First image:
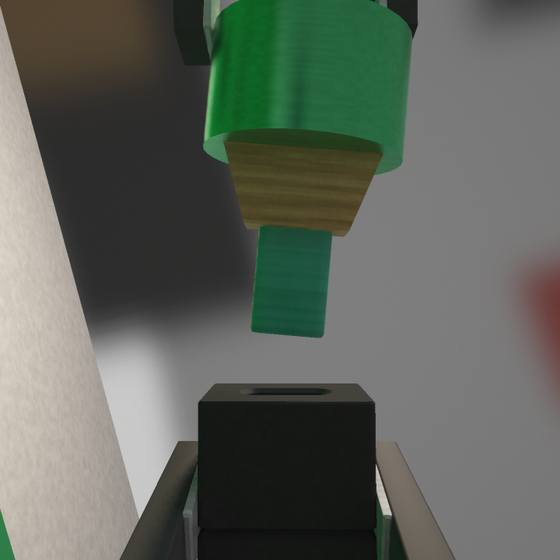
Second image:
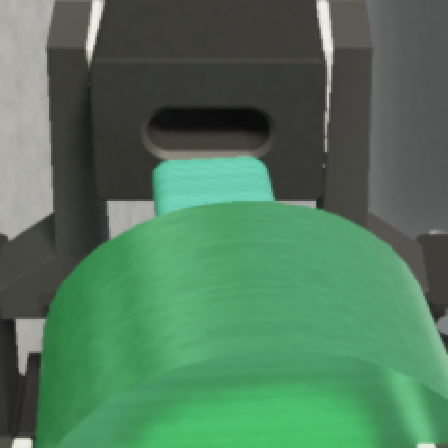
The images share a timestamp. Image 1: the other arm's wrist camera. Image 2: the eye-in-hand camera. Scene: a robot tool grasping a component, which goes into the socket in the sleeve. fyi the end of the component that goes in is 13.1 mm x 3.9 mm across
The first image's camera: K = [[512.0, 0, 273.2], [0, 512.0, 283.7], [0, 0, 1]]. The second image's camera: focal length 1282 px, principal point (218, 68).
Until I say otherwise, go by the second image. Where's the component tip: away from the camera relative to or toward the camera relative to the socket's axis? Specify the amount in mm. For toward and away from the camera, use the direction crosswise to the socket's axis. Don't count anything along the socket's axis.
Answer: 0.0 mm
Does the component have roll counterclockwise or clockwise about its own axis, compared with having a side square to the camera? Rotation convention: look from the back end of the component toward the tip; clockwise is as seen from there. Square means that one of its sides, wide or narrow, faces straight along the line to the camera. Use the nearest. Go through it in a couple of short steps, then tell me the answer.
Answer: Across its tip, its midline runs from (155, 175) to (262, 170)
Square to the camera, that would run from (155, 181) to (262, 164)
So it's rolled about 8° clockwise
Answer: Clockwise
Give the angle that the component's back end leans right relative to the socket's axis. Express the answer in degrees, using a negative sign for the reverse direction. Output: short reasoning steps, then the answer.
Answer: Tip at (209, 172)
30 mm back along its center line: (234, 329)
If it were straight, that would be at (205, 328)
The difference has a component of 29.1 px right
At about 10.78 px/mm, that's 29.1 / 10.78 = 2.7 mm
Its back end leans asin(2.7 / 30) = 5° that way, so its tip points left
Answer: 5
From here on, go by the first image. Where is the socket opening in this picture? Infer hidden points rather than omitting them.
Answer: (286, 391)
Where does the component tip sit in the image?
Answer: (286, 334)
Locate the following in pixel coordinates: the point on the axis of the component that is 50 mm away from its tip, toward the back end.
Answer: (310, 57)
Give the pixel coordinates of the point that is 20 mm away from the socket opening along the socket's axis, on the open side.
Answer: (285, 278)
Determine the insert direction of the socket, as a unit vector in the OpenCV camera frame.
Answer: [0.00, 1.00, -0.04]
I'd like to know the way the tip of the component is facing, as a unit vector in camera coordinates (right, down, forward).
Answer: [-0.09, 1.00, -0.03]
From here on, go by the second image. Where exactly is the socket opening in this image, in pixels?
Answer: (208, 133)
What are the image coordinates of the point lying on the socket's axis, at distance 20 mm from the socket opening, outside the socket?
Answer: (206, 217)
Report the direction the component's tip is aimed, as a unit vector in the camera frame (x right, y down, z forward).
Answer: [-0.09, -0.41, 0.91]
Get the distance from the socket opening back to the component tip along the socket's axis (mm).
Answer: 10.0 mm
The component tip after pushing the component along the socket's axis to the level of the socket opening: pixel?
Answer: (209, 133)
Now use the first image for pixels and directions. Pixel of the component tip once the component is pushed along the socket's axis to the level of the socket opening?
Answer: (287, 391)
